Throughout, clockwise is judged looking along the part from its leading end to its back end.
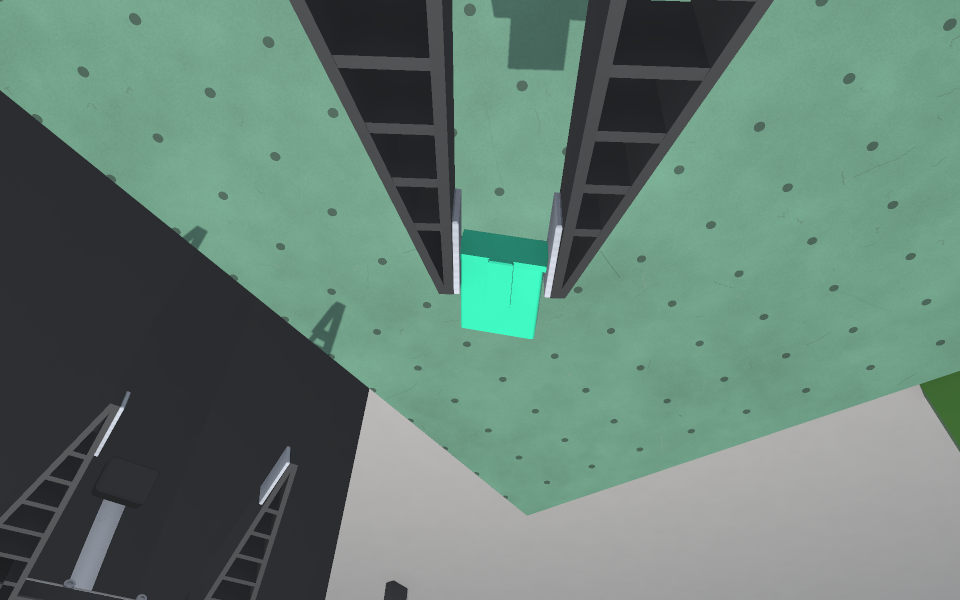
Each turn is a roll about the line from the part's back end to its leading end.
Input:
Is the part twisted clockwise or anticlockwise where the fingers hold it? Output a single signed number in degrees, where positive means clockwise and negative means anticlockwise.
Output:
-9
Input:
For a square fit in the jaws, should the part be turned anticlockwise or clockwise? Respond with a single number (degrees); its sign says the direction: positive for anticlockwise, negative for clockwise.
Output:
-9
